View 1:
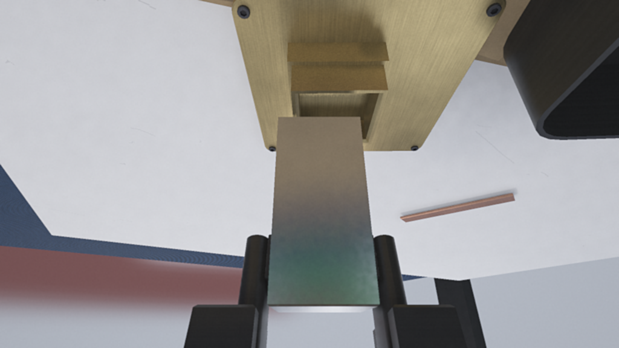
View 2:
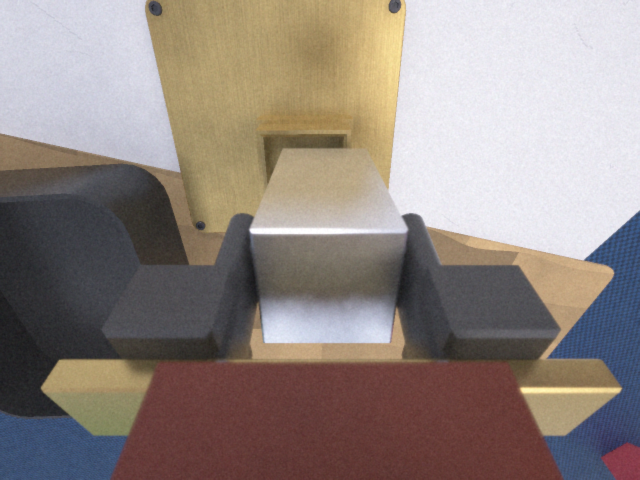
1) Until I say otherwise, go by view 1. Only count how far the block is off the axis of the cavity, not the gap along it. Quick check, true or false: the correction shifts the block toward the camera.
False
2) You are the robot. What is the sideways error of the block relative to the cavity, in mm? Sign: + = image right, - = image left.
-8.9 mm
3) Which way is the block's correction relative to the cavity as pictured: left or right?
Right
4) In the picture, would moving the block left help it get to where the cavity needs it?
No
